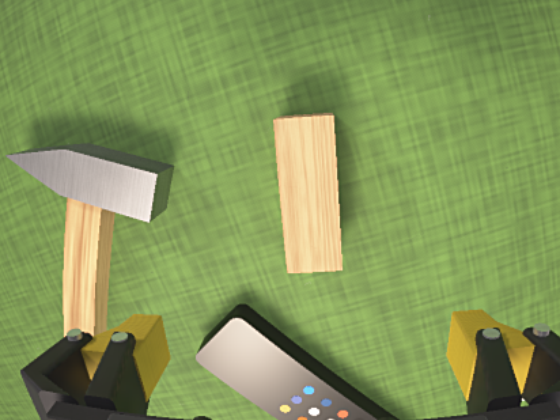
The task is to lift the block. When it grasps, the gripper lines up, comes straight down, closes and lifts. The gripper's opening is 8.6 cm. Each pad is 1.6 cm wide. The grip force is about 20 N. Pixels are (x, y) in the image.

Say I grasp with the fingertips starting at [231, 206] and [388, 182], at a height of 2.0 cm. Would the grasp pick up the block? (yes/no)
yes
